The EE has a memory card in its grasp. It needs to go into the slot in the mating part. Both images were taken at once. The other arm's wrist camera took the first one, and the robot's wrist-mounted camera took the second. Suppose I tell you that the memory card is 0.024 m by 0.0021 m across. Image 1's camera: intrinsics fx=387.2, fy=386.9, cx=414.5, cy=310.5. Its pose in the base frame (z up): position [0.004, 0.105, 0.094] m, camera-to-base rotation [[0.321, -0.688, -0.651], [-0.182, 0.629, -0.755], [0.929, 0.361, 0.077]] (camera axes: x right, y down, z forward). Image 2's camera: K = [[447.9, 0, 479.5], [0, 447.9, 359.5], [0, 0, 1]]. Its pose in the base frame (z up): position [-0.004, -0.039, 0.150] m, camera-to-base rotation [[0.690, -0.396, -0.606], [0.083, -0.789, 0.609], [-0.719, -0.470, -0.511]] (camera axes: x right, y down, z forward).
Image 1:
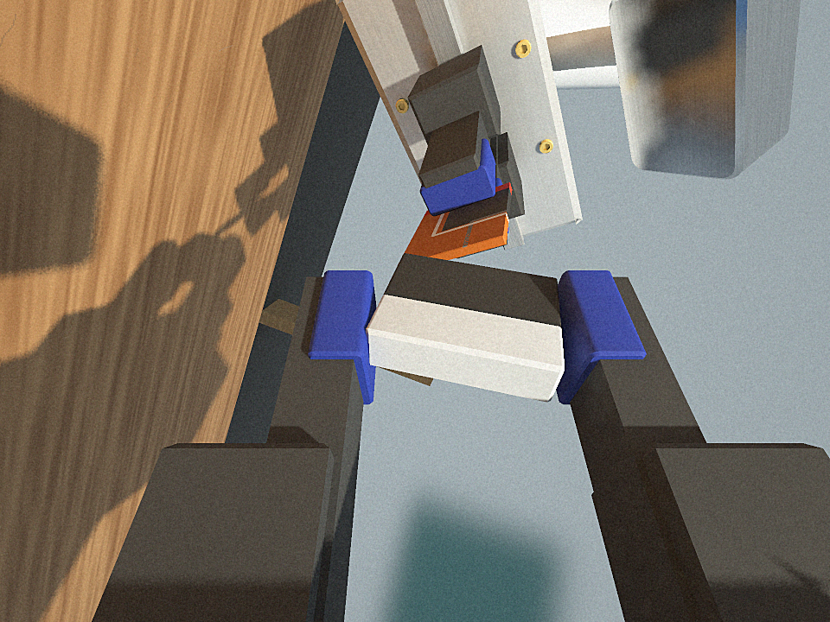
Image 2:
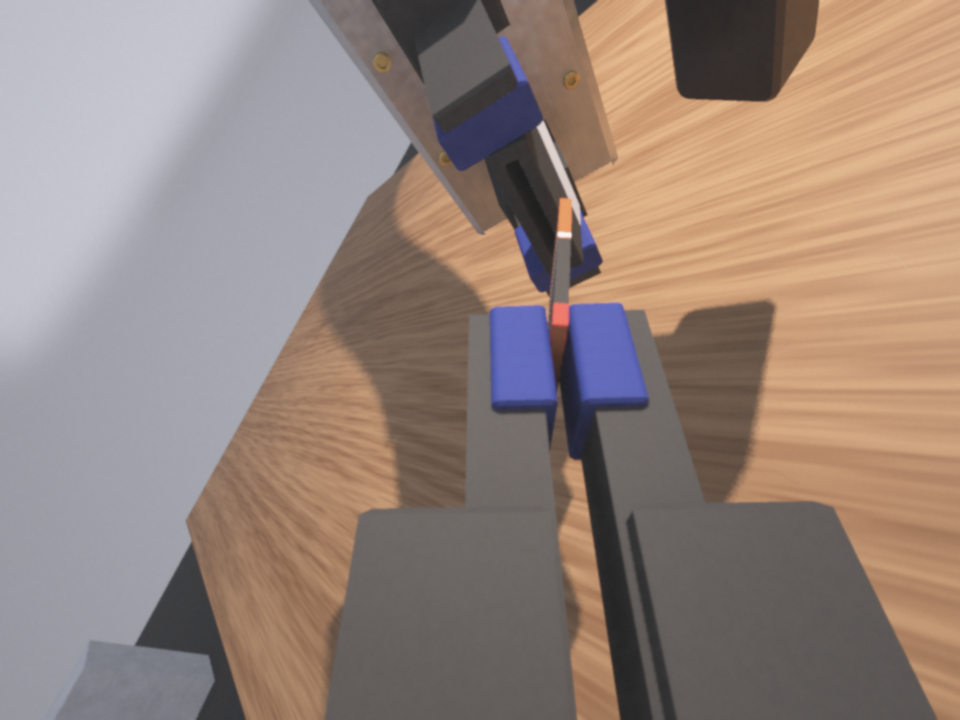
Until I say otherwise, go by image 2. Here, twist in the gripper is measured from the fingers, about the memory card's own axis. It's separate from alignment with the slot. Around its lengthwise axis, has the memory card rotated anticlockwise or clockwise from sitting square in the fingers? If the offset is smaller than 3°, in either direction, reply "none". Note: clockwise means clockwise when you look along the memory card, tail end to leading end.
none
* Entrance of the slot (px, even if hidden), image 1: (475, 281)
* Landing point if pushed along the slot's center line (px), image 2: (559, 238)

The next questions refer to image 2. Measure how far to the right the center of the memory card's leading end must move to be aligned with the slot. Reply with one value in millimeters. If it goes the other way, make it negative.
-4.3

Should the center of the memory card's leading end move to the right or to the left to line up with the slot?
Left
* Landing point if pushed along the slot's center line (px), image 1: (444, 268)

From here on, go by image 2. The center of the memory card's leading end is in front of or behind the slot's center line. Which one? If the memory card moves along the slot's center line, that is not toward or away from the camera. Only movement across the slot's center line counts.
Behind

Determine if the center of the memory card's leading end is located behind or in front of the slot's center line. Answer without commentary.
Behind
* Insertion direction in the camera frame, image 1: [-0.23, 0.62, -0.75]
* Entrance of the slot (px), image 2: (538, 217)
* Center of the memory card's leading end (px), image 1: (448, 255)
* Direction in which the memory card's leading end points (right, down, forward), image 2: [0.14, -0.77, 0.62]

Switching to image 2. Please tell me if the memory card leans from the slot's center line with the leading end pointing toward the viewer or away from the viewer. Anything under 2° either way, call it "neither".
neither

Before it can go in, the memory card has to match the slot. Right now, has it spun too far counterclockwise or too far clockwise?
clockwise
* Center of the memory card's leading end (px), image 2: (559, 252)
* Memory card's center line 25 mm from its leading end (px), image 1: (464, 210)
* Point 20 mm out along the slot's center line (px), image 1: (484, 234)
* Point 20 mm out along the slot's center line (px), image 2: (535, 281)
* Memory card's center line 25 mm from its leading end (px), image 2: (554, 345)

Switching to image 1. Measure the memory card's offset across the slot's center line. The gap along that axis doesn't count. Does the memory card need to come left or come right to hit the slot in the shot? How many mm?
Right, 6.6 mm

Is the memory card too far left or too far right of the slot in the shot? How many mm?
Left, 6.6 mm

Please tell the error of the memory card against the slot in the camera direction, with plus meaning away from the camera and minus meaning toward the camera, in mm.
-1.4 mm

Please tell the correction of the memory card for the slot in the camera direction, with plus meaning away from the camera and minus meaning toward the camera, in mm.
+1.4 mm
